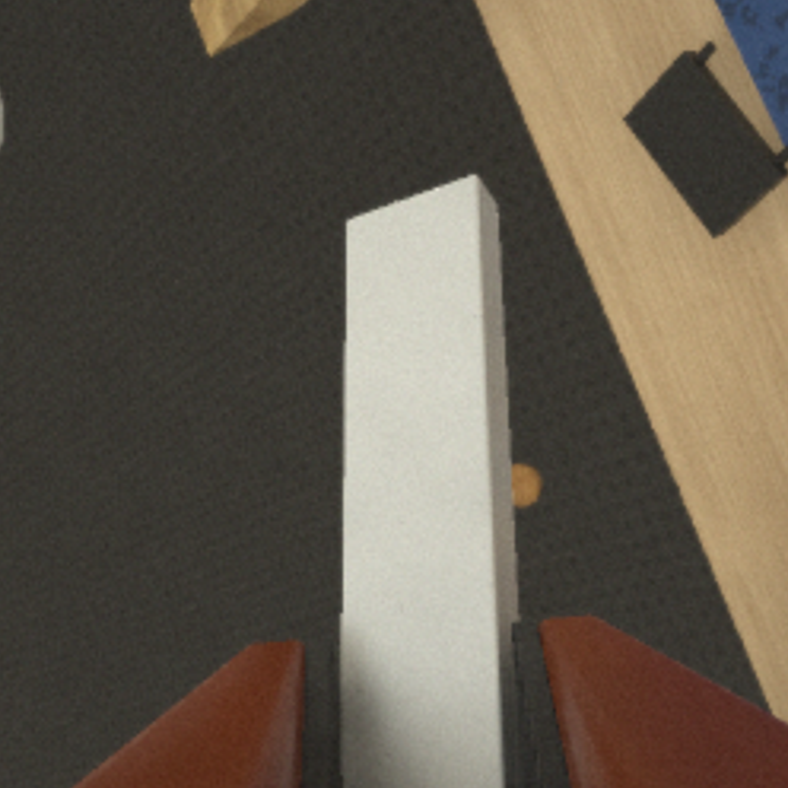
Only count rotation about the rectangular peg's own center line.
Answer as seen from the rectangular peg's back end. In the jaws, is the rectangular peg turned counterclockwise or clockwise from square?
counterclockwise
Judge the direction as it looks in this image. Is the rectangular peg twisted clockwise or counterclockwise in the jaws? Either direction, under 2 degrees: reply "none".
counterclockwise
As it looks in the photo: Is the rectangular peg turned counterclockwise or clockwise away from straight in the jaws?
counterclockwise
